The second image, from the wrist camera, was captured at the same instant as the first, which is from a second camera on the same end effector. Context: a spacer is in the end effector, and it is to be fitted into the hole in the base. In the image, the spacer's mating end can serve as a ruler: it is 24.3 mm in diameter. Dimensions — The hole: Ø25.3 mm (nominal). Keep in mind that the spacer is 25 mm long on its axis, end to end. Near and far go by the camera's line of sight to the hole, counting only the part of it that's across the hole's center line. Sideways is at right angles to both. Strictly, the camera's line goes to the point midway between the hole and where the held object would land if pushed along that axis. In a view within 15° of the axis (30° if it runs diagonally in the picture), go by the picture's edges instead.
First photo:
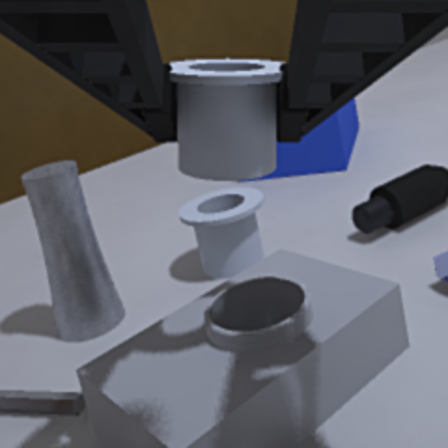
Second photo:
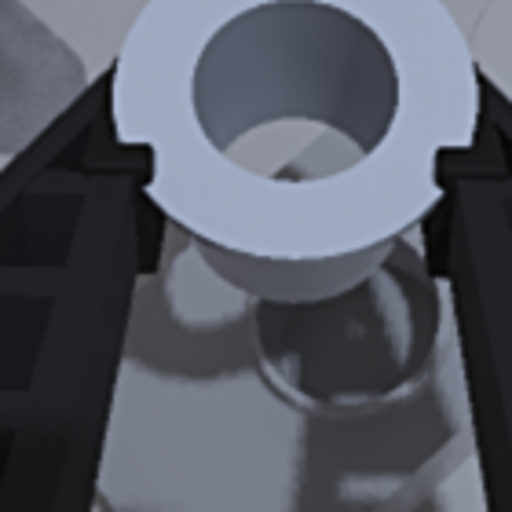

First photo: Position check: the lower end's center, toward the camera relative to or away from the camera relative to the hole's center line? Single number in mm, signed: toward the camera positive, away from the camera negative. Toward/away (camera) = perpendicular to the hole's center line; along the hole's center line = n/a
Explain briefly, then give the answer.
The first photo: lower end at [227, 166], hole at [256, 302]
The second photo: lower end at [293, 195], hole at [347, 310]
Let g be the gap along the axis, d the offset away from the first photo's camera, and s the offset to the right in the first photo
s ≈ 0.1 mm
In the first photo it looks 33.3 mm out along the axis: 0.88 g + 0.48 d = 33.3
In the second photo it looks 13.6 mm out along the axis: 0.33 g + 0.88 d - 0.35 s = 13.6
Solving: g = 36.9 mm, d = 1.6 mm
Answer: -1.6
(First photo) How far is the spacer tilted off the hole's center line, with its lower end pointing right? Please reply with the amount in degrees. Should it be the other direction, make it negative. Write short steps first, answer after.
Lower end at [227, 166]
20 mm back along its center line: [226, 86]
If it were straight, that would be at [210, 88]
The difference has a component of 16.6 px right
At about 4.12 px/mm, that's 16.6 / 4.12 = 4.0 mm
Its upper end leans asin(4.0 / 20) = 12° that way, so its lower end points left
Answer: -12
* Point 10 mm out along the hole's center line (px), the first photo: [248, 267]
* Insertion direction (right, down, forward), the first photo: [0.20, 0.96, 0.20]
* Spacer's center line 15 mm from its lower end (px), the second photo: [294, 135]
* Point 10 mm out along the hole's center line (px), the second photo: [335, 287]
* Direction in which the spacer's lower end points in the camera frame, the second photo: [0.00, 0.46, 0.89]
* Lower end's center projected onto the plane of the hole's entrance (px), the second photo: [347, 298]
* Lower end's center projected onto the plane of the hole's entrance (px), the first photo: [256, 299]
